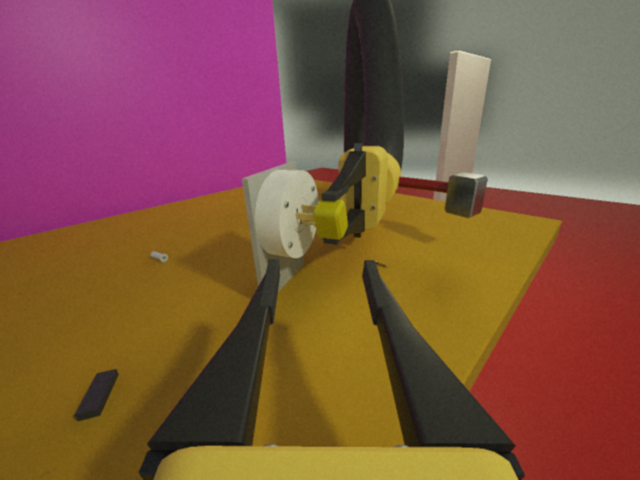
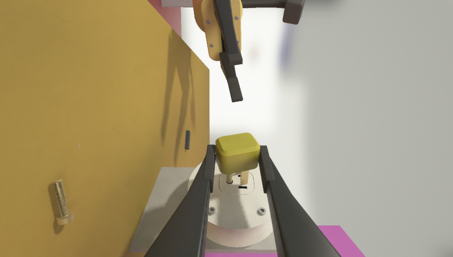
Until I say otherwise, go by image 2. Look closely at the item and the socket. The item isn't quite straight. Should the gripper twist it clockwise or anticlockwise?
clockwise
